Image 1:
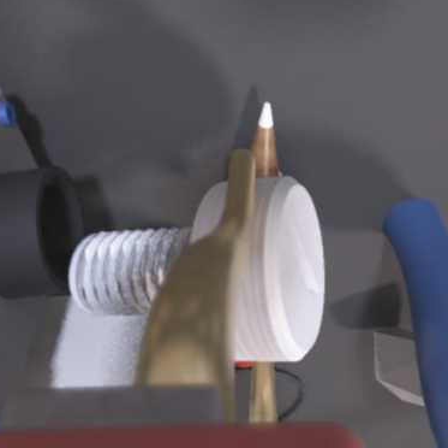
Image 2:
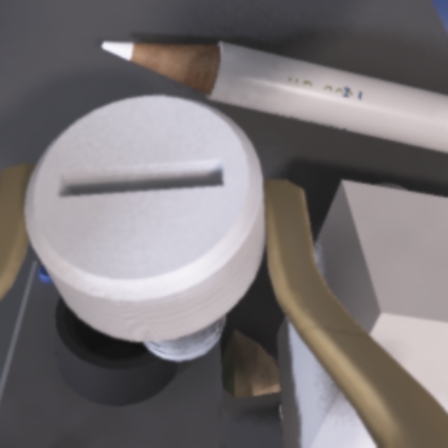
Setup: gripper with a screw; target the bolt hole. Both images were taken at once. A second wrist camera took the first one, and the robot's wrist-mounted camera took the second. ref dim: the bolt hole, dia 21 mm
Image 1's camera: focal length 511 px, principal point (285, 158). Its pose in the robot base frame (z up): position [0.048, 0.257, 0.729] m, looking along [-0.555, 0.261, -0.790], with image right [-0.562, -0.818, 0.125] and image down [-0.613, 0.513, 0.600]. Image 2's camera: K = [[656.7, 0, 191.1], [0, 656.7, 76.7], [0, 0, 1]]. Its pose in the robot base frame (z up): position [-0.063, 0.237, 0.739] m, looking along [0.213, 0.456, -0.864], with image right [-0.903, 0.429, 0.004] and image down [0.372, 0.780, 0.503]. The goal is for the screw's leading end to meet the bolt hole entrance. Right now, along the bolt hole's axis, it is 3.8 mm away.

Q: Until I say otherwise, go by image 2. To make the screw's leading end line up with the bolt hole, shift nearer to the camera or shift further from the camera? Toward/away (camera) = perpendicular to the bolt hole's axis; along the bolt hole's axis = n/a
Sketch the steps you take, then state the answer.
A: Image 2: tip at (181, 315), bolt hole at (121, 311)
Image 1: tip at (95, 273), bolt hole at (64, 227)
Let g be the gap along the axis, d the offset away from image 2's camera, and s the offset to the right in image 2
s ≈ 13.1 mm
In image 2 it looks -0.7 mm out along the axis: 0.64 g + 0.76 d - 0.05 s = -0.7
In image 1 it looks 5.8 mm out along the axis: 0.93 g + 0.27 d + 0.24 s = 5.8
Solving: g = 3.8 mm, d = -3.3 mm
So: further
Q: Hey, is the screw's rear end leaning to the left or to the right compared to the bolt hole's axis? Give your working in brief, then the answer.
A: Tip at (181, 315)
50 mm back along its center line: (143, 187)
If it were straight, that would be at (202, 124)
The difference has a component of 55.4 px to the left
At about 5.93 px/mm, that's 55.4 / 5.93 = 9.3 mm
Its rear end leans asin(9.3 / 50) = 11° that way, so its tip points to the right
So: left
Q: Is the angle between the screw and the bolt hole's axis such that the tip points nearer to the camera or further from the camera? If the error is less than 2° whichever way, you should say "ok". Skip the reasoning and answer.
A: further
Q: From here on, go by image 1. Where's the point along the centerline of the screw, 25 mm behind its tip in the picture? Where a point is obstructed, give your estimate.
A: (187, 269)
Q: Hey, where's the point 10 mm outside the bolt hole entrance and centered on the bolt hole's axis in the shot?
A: (107, 221)
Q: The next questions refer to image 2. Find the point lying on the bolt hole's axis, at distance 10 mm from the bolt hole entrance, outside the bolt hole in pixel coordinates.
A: (122, 279)
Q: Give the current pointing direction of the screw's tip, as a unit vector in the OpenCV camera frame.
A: [0.11, 0.67, 0.73]
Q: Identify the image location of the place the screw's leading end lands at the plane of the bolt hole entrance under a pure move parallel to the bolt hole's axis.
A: (179, 327)
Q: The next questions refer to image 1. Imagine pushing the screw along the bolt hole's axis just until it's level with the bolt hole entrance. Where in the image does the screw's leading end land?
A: (79, 276)
